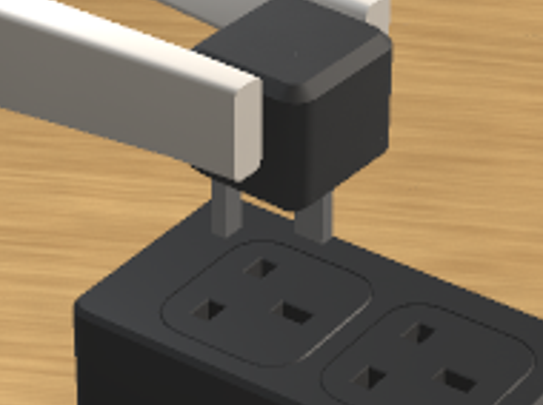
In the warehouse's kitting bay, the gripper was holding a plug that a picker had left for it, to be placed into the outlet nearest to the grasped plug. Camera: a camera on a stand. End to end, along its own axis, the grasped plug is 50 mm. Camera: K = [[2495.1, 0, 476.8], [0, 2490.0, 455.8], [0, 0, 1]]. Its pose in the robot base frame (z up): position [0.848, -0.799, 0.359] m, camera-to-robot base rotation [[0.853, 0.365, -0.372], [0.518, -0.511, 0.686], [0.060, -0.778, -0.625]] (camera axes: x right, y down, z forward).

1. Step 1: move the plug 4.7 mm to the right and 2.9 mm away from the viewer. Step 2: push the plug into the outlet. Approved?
Not yet. That move goes the wrong way. Twist the plug 3° anticlockwise, as seen from its top. Shift the plug 4.7 mm to the left and 2.9 mm away from the viewer. Then guide it straight in.
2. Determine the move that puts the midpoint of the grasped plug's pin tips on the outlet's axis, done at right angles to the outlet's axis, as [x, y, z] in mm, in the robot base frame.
[-5.5, -0.3, 0.0]
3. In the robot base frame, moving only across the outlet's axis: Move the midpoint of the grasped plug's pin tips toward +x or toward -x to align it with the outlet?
-x
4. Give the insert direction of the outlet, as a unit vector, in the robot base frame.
[0.00, 0.00, -1.00]
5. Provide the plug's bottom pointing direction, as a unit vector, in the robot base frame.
[0.00, 0.00, -1.00]
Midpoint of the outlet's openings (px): (267, 301)
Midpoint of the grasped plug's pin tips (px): (287, 225)
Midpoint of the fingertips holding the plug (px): (314, 86)
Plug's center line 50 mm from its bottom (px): (290, 38)
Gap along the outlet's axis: 24.2 mm
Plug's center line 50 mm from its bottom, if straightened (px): (290, 38)
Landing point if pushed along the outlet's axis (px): (286, 308)
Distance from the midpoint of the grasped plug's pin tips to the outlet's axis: 5.5 mm
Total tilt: 0°
